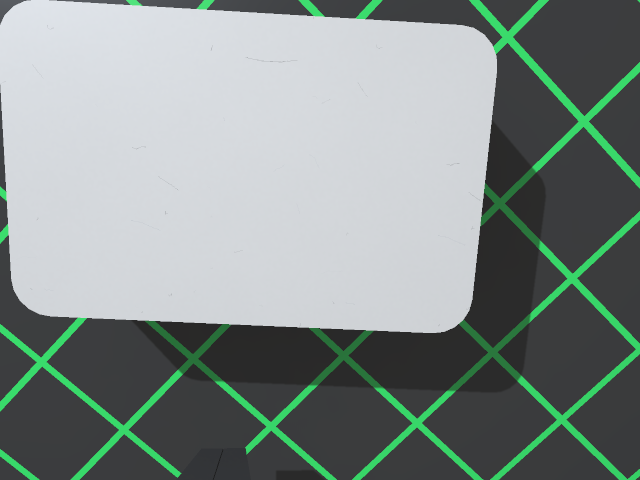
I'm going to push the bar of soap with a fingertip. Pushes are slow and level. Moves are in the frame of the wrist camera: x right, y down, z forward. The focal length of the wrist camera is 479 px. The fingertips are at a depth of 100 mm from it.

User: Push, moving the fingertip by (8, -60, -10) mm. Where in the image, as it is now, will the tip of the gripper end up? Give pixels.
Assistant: (256, 179)

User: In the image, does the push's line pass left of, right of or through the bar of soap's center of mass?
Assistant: Through it

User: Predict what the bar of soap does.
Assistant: It slides along with almost no turn.
